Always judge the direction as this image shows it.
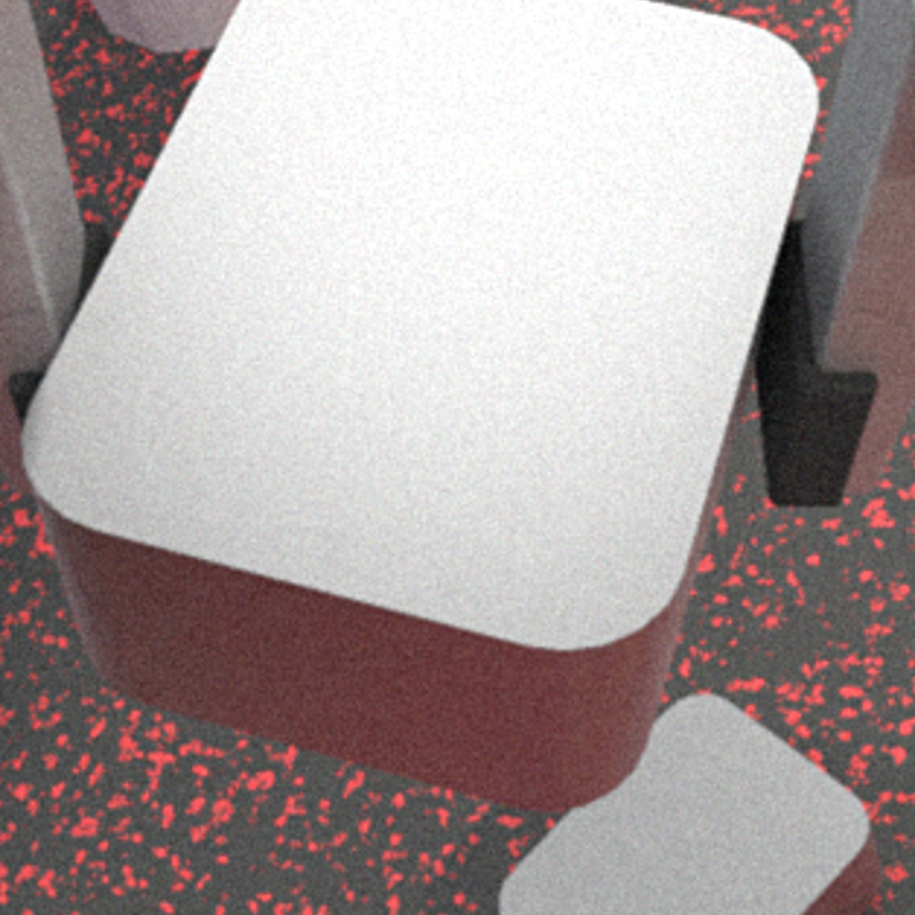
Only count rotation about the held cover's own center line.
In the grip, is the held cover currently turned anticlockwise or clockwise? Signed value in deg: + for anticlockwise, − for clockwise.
-17

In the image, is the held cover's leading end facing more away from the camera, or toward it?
away
